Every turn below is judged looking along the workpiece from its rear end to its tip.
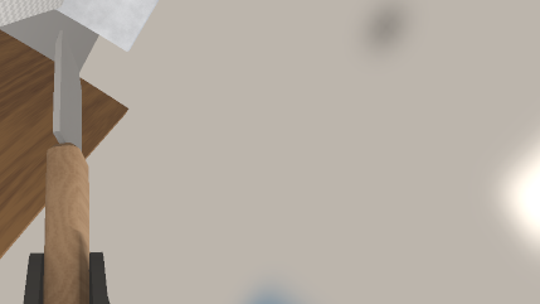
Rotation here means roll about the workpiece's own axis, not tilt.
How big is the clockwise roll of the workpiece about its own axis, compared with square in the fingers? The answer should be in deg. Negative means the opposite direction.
-14
